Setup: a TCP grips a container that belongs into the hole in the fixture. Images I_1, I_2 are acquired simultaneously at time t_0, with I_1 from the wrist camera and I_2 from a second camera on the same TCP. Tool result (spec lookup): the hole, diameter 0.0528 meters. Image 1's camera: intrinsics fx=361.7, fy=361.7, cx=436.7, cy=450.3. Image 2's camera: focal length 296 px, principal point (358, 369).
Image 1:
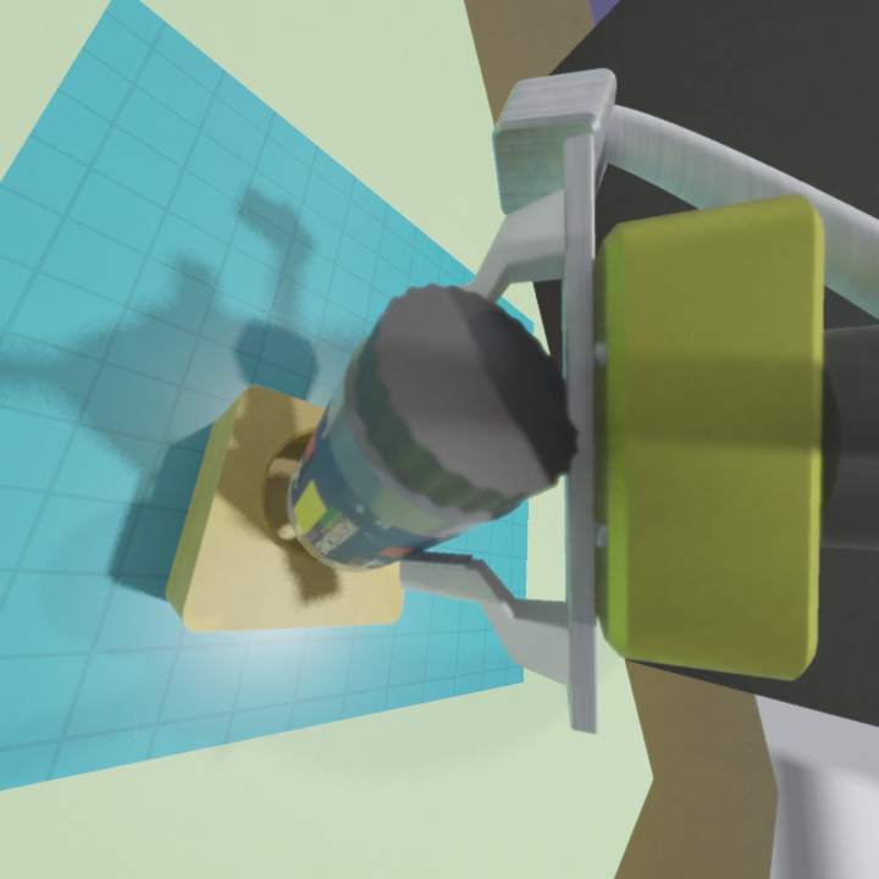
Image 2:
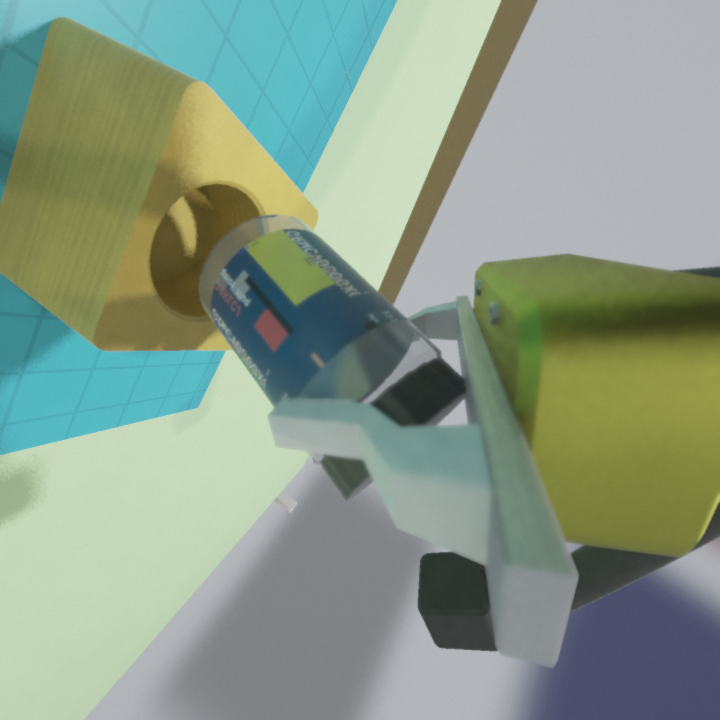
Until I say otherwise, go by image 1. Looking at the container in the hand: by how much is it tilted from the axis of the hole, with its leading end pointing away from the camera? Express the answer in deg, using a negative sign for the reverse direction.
+9
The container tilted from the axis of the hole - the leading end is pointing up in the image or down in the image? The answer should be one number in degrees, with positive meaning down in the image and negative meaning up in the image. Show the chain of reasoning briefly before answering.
Leading end at (358, 502)
50 mm back along its center line: (415, 449)
If it were straight, that would be at (446, 494)
The difference has a component of 48.2 px up in the image
At about 3.61 px/mm, that's 48.2 / 3.61 = 13.4 mm
Its rear end leans asin(13.4 / 50) = 16° that way, so its leading end points down in the image
So: +16
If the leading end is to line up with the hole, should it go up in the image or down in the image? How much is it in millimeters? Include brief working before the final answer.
Leading end at (358, 502), hole at (333, 491)
Gap along the axis ≈ 17.5 mm
Pushed straight in, it lands at (337, 504)
Its miss has a component of 13.6 px down in the image
Scale that way ≈ 2.41 px/mm
Offset = 13.6 / 2.41 = 5.6 mm
So: 5.6 mm up
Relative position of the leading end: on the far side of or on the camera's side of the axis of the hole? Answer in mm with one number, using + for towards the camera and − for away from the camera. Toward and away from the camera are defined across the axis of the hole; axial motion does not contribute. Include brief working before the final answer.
Image 1: leading end at (358, 502), hole at (333, 491)
Image 2: leading end at (264, 276), hole at (220, 259)
Let g be the gap along the axis, d the offset away from image 1's camera, and s the offset downward in image 1
s ≈ 5.7 mm
In image 1 it looks 8.5 mm out along the axis: 0.43 g + 0.9 d - 0.04 s = 8.5
In image 2 it looks 16.2 mm out along the axis: 0.75 g - 0.27 d + 0.6 s = 16.2
Solving: g = 17.5 mm, d = 1.3 mm
So: -1.3
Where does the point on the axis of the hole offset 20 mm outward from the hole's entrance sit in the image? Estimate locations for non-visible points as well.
(356, 487)
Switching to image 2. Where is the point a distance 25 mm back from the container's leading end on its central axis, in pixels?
(300, 317)
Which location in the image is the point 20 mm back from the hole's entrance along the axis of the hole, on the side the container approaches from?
(259, 283)
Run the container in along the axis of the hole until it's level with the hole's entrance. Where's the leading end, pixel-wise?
(231, 256)
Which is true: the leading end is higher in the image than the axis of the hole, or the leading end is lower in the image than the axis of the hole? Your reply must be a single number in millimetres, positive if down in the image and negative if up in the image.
-3.5
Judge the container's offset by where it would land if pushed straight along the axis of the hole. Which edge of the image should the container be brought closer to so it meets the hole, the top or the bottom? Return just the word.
bottom
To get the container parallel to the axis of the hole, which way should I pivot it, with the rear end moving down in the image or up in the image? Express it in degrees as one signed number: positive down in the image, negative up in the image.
-14
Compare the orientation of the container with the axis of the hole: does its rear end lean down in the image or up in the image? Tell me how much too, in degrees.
14 deg down
